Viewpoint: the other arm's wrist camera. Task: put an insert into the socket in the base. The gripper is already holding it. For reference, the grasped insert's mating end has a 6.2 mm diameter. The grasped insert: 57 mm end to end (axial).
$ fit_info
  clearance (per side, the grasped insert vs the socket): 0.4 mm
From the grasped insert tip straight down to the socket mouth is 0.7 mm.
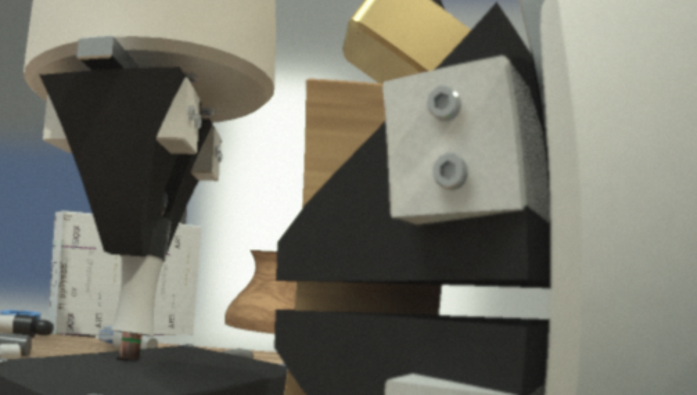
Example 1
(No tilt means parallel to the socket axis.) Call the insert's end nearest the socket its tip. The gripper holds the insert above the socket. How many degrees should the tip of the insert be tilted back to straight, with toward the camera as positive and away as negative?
-10°
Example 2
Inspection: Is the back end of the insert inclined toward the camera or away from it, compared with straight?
The back end is inclined 10° away from the camera.
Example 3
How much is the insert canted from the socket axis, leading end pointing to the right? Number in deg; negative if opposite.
-3
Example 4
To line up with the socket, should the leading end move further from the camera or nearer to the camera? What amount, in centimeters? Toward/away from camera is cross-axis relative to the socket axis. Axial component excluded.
Unclear from this view: somewhere between 0.40 cm nearer and 0.60 cm further. I'd look again from closer, or from another side.
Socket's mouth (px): (126, 359)
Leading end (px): (129, 359)
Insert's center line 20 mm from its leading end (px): (137, 294)
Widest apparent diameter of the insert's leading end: 20 px
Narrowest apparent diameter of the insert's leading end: 0 px
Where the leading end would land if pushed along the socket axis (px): (128, 361)
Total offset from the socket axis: 0.38 cm
